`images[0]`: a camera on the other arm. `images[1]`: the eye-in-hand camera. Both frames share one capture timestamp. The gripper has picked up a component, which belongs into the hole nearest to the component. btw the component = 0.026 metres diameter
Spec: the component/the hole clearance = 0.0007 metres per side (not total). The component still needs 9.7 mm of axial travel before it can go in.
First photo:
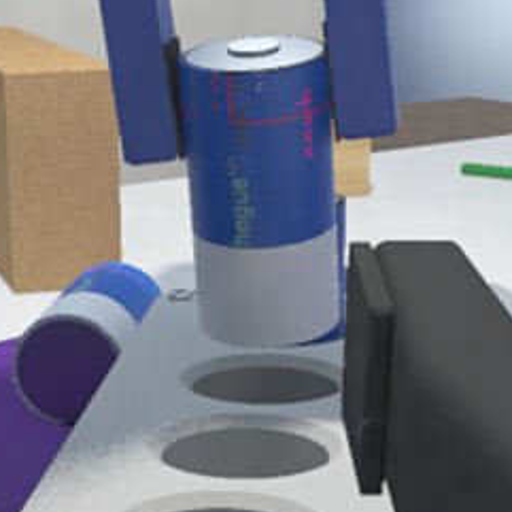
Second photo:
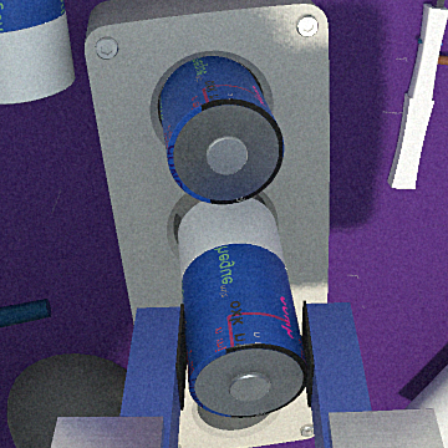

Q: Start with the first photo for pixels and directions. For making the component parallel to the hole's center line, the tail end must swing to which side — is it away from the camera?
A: Yes
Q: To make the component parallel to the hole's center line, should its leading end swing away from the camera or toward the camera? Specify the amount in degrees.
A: Toward, 8 deg
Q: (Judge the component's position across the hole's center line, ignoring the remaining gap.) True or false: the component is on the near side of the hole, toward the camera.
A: False
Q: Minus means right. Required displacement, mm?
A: 0.7 mm
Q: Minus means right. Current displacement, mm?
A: -0.7 mm
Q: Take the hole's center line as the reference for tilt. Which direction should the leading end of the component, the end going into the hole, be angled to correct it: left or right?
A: left
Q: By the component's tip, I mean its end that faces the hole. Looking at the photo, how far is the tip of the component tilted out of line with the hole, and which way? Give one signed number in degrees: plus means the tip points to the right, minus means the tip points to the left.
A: 3°
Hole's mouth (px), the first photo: (265, 377)
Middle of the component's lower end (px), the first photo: (269, 320)
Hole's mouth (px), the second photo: (222, 229)
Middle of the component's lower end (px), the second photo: (227, 232)
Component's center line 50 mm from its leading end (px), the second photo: (249, 384)
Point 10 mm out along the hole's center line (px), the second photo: (227, 248)
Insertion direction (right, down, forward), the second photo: [-0.09, -0.61, 0.79]
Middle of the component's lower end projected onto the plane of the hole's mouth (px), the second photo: (222, 214)
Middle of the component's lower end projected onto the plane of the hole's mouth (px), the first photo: (268, 370)
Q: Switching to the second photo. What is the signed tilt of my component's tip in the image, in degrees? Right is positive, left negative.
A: 4°
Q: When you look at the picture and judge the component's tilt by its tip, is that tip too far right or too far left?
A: The tip is too far right.
